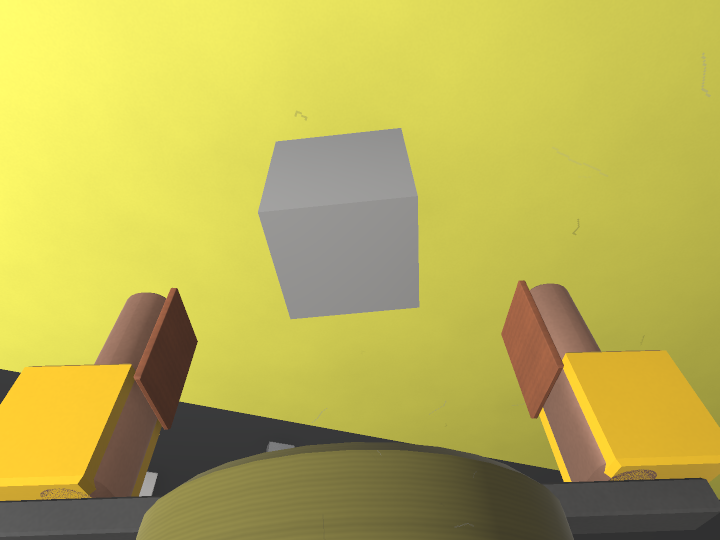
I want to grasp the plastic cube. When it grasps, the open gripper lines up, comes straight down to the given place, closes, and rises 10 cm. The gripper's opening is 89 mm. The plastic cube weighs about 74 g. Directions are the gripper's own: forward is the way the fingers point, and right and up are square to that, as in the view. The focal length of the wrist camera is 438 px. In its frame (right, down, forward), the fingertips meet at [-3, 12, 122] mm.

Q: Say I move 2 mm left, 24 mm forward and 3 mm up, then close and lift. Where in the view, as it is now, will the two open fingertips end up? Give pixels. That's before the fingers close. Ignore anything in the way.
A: [201, 252] and [483, 246]

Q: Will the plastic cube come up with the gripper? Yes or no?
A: Yes

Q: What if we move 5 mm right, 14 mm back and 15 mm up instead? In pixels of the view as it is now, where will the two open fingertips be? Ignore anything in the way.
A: [174, 316] and [560, 307]

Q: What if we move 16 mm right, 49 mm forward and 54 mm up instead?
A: [243, 52] and [559, 49]

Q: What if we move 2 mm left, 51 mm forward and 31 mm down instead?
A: [234, 274] and [450, 270]

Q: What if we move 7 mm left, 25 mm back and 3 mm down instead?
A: [134, 404] and [507, 393]
